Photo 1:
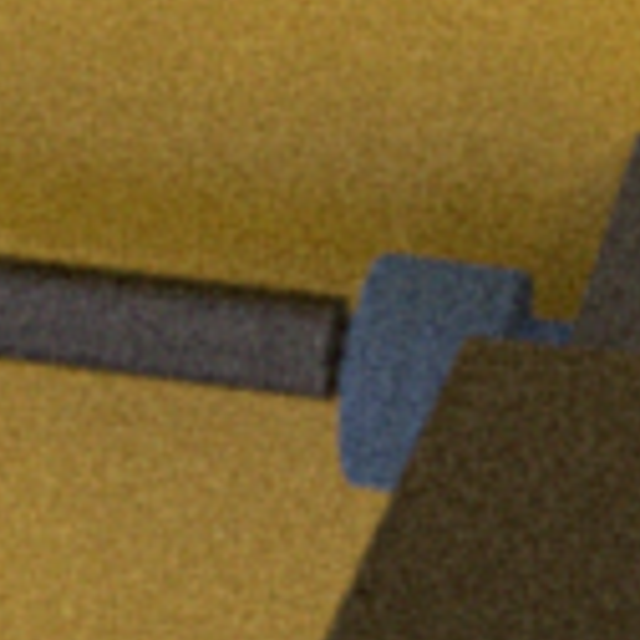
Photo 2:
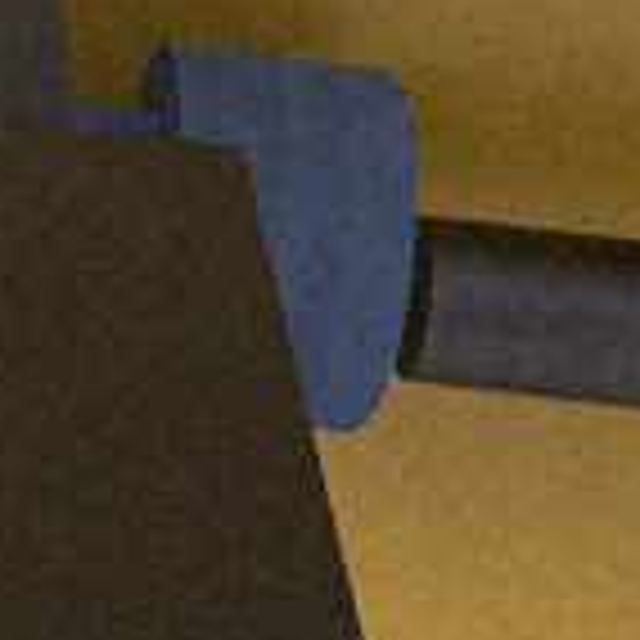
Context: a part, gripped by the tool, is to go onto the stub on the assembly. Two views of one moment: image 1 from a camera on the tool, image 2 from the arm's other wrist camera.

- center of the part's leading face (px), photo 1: (369, 368)
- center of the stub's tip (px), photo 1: (338, 348)
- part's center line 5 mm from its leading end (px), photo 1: (430, 377)
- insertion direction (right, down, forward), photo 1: [-0.99, -0.12, 0.09]
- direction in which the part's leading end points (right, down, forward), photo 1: [-0.99, -0.13, 0.09]
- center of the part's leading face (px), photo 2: (369, 250)
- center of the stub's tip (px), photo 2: (410, 297)
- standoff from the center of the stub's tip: 2.3 mm
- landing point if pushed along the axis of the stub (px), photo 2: (413, 255)
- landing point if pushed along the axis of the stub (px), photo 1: (341, 365)
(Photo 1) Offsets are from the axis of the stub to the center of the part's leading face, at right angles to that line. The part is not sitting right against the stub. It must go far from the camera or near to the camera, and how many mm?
Near to the camera, by 1.7 mm.
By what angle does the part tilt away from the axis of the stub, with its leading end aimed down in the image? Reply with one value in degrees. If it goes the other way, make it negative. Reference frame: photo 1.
-1
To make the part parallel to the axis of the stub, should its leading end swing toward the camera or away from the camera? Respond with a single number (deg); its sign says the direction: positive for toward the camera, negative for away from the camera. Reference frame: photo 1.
0
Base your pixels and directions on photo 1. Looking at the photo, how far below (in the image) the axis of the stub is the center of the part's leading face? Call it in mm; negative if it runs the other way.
1.3
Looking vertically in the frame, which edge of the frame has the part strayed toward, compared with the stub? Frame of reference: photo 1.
The bottom edge
